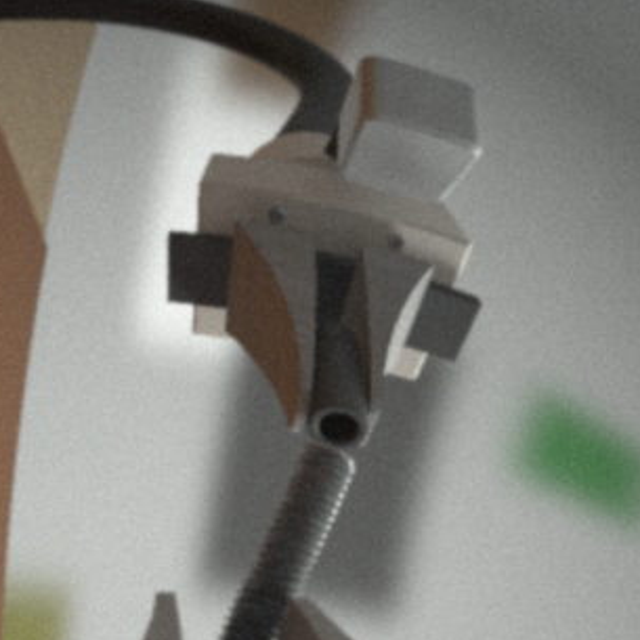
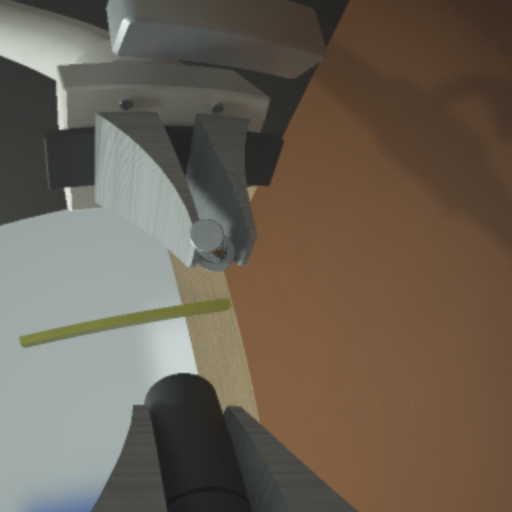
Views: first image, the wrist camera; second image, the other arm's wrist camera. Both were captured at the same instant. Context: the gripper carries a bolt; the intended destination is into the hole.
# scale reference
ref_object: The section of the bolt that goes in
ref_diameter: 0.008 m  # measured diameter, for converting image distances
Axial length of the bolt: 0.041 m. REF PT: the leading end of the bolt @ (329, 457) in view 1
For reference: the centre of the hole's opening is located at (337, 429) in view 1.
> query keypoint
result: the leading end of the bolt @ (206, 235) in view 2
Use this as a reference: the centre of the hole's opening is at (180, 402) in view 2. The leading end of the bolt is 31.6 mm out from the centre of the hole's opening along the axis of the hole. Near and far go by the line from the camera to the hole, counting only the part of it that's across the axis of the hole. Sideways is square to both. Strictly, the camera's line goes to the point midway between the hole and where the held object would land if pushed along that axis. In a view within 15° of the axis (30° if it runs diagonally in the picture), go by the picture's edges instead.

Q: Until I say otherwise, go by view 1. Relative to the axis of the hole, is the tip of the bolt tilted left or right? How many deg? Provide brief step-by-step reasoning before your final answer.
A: Tip at (329, 457)
20 mm back along its center line: (272, 585)
If it were straight, that would be at (327, 581)
The difference has a component of 58.2 px left
At about 7.96 px/mm, that's 58.2 / 7.96 = 7.3 mm
Its back end leans asin(7.3 / 20) = 21° that way, so its tip points right
Answer: 21° right

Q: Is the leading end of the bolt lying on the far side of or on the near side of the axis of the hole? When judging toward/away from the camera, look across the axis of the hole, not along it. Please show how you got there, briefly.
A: View 1: tip at (329, 457), hole at (337, 429)
View 2: tip at (206, 235), hole at (180, 402)
Let g be the gap along the axis, d the offset away from view 1's camera, and s the offset to the right in view 1
s ≈ -1.7 mm
In view 1 it looks 4.0 mm out along the axis: 0.68 g + 0.73 d + 0.01 s = 4.0
In view 2 it looks 34.9 mm out along the axis: 0.61 g - 0.68 d + 0.41 s = 34.9
Solving: g = 31.6 mm, d = -24.0 mm
Answer: near side

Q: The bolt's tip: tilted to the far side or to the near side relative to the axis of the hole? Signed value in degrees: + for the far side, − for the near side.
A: -16

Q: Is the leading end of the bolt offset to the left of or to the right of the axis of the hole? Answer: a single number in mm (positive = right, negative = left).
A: -1.7

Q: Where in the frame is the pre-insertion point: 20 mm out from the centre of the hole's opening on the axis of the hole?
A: (340, 502)

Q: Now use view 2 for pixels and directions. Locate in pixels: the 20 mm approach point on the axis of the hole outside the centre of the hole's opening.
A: (168, 347)

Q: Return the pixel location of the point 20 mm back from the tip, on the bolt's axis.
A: (211, 245)

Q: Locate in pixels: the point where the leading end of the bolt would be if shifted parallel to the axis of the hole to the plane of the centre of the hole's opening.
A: (247, 284)

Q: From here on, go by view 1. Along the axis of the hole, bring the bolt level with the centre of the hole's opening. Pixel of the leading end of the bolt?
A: (323, 333)

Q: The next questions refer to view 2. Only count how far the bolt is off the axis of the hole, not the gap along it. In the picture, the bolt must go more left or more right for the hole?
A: More left

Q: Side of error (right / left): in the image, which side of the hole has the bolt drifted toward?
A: Right
